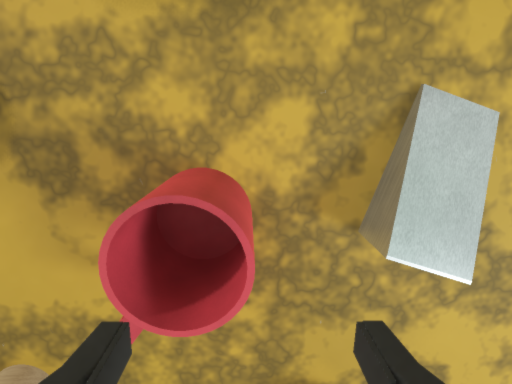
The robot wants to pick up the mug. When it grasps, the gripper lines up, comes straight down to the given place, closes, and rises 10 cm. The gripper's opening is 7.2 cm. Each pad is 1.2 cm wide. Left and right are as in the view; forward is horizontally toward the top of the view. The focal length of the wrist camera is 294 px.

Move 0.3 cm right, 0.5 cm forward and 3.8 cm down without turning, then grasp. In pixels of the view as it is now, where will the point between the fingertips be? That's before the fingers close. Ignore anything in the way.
(251, 267)

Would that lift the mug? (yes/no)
no

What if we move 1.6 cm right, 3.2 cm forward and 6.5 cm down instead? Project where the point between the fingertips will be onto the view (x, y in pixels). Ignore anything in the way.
(276, 193)

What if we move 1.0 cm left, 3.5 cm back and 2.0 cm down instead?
(221, 375)

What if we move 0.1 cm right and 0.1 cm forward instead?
(246, 334)

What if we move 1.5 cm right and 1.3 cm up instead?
(298, 368)

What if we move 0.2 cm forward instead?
(242, 330)

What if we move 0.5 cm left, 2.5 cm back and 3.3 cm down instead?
(235, 333)

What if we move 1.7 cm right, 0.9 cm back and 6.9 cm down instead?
(276, 262)
